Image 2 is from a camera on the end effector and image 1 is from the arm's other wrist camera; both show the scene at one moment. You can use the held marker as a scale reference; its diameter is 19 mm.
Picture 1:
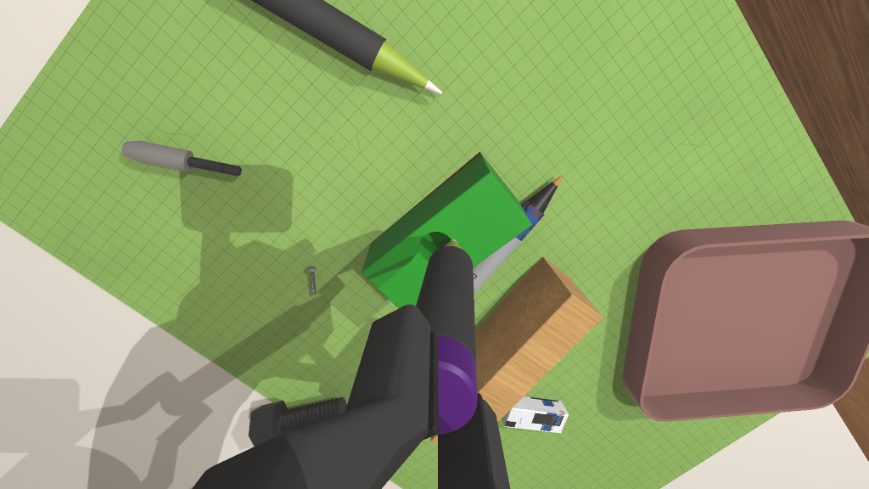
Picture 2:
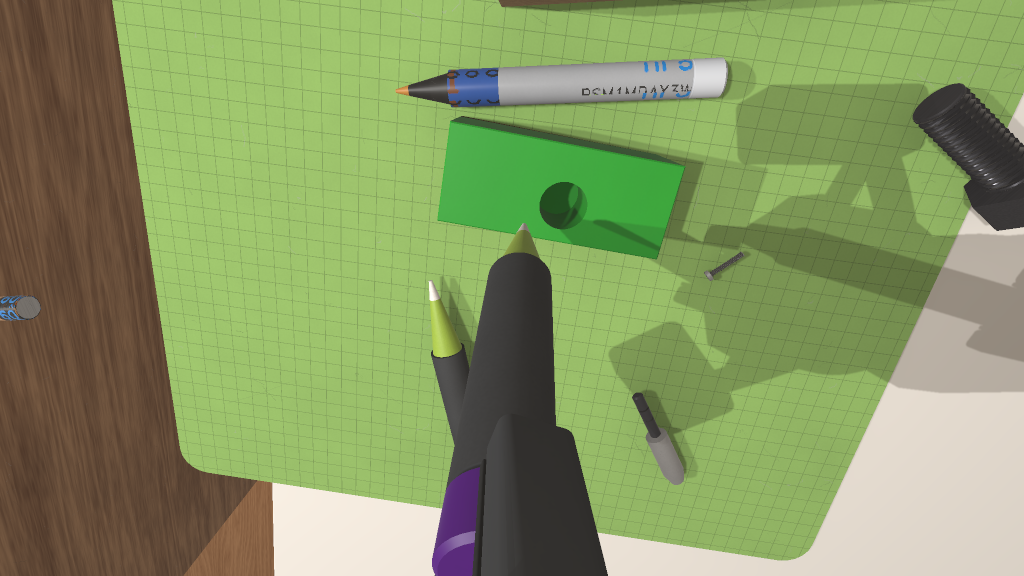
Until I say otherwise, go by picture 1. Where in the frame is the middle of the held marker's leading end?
(453, 240)
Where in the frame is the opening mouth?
(436, 247)
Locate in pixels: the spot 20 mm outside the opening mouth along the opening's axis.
(436, 263)
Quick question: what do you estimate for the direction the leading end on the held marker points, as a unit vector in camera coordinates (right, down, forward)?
[0.08, -0.28, 0.96]
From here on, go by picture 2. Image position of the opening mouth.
(563, 206)
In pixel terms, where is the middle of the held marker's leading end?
(524, 225)
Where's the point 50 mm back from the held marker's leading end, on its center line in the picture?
(518, 296)
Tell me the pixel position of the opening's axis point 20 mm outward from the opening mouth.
(568, 217)
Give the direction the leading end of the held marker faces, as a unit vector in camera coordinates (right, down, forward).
[0.05, -0.51, 0.86]
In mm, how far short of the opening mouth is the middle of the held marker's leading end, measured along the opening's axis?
22.5 mm
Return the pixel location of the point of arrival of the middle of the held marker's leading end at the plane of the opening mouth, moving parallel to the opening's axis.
(522, 212)
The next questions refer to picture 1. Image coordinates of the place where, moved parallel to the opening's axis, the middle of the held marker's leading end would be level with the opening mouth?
(451, 224)
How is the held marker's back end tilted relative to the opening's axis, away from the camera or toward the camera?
Toward
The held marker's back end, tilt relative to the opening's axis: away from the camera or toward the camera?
Toward
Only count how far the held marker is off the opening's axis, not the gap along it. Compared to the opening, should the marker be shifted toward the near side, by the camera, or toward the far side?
Toward the far side, 13.8 mm.
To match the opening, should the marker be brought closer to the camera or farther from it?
Farther
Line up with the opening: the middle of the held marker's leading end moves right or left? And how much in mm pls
Left, 9.7 mm
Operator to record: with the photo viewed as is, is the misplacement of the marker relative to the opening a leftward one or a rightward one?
Rightward
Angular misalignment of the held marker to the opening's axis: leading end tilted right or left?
Right
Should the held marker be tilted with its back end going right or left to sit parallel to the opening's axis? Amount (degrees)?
Right, 4°
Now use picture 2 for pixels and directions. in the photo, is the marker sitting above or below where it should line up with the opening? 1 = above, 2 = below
2
